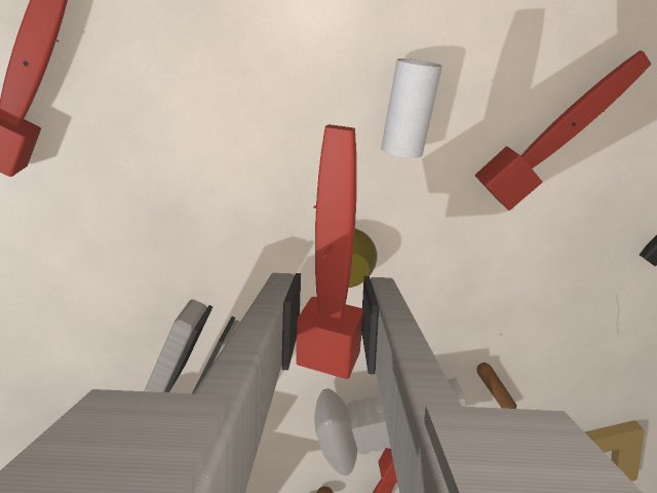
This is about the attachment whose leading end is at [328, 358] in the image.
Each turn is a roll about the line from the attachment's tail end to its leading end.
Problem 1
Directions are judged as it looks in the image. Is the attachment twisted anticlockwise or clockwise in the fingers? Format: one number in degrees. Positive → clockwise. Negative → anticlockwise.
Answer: 17.6

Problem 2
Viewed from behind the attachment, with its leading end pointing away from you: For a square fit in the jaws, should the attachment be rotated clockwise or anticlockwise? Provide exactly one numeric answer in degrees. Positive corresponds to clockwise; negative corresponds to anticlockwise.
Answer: -17.6

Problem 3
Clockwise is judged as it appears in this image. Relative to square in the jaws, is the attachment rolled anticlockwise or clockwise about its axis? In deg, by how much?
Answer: Clockwise, 17.6°

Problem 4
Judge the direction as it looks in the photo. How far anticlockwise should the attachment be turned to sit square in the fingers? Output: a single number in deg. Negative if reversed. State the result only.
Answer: 17.6
